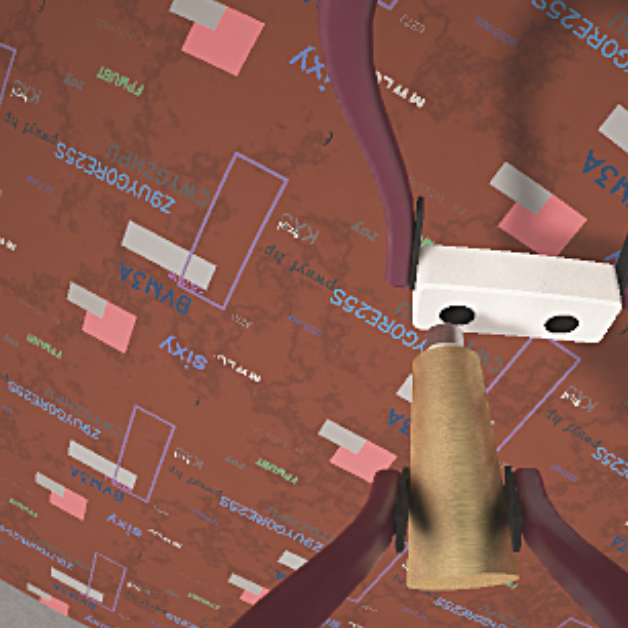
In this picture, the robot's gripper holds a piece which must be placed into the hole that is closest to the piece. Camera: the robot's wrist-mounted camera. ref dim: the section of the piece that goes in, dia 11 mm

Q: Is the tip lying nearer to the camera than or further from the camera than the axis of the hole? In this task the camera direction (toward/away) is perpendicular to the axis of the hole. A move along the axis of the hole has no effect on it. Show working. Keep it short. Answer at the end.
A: Tip at [443, 332], hole at [457, 315]
Gap along the axis ≈ 11.2 mm
Pushed straight in, it lands at [443, 301]
Its miss has a component of 14.1 px nearer to the camera
Scale that way ≈ 1.86 px/mm
Offset = 14.1 / 1.86 = 7.6 mm
=> Nearer

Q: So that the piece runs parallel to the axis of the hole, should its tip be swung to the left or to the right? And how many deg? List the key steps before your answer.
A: Tip at [443, 332]
50 mm back along its center line: [457, 499]
If it were straight, that would be at [444, 498]
The difference has a component of 12.7 px to the right
At about 3.87 px/mm, that's 12.7 / 3.87 = 3.3 mm
Its back end leans asin(3.3 / 50) = 4° that way, so its tip points to the left
=> Right, 4 degrees

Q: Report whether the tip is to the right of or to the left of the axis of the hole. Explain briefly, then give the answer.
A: Tip at [443, 332], hole at [457, 315]
Gap along the axis ≈ 11.2 mm
Pushed straight in, it lands at [443, 301]
Its miss has a component of 13.4 px to the left
Scale that way ≈ 3.28 px/mm
Offset = 13.4 / 3.28 = 4.1 mm
=> Left
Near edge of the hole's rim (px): [457, 305]
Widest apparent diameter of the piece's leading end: 36 px
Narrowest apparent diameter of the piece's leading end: 18 px
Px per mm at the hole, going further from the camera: 1.8
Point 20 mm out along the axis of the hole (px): [458, 371]
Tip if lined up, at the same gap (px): [457, 346]
